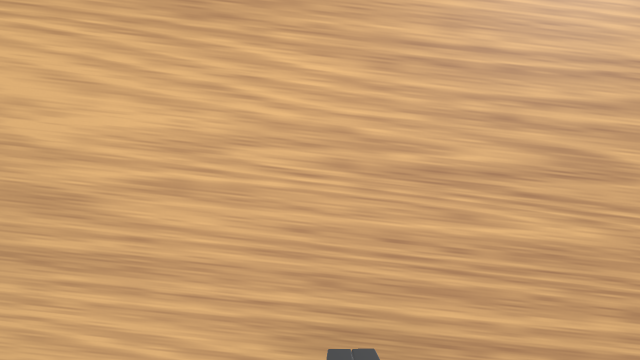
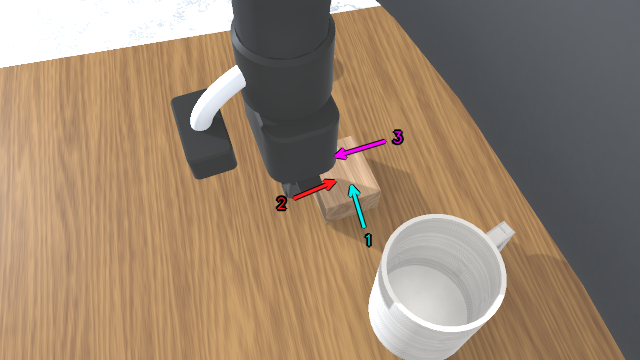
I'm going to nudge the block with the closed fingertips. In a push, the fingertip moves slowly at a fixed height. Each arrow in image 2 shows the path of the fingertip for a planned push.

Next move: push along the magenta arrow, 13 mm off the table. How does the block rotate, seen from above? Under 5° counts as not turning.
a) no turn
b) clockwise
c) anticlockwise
c
